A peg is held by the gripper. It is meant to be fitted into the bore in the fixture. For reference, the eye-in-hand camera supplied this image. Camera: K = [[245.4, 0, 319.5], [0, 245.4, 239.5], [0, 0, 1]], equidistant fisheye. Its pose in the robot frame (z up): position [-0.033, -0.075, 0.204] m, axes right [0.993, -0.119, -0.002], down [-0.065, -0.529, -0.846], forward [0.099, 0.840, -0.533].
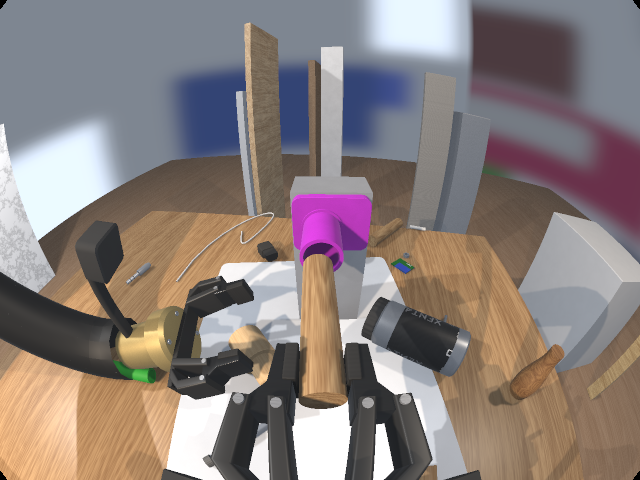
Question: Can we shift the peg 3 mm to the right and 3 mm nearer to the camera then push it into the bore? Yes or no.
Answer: No. Tilt the peg's tail end 2.2° to the left, pivoting on its tip. Then make that move, and guide it straight in.
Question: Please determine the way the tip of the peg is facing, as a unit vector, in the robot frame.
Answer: [0.09, 1.00, -0.02]
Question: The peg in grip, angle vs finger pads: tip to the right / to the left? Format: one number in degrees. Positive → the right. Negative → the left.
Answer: -2.2
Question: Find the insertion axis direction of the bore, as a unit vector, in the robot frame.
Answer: [0.13, 0.99, 0.00]
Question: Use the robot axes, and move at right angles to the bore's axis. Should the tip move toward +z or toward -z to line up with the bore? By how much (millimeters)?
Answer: 3 mm +z
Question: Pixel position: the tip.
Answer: [317, 266]
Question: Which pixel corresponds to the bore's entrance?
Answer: [321, 258]
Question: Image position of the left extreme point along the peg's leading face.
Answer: [302, 266]
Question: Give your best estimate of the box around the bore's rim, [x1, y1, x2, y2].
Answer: [303, 242, 339, 272]
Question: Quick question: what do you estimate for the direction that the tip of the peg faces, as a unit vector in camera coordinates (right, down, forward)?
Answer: [-0.03, -0.52, 0.86]
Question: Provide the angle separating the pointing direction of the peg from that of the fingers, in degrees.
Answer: 2.5
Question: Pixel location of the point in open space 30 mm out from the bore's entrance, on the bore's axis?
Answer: [321, 286]
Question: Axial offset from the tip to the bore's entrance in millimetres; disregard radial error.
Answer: 6 mm
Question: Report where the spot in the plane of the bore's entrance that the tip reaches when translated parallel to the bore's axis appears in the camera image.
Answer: [318, 260]
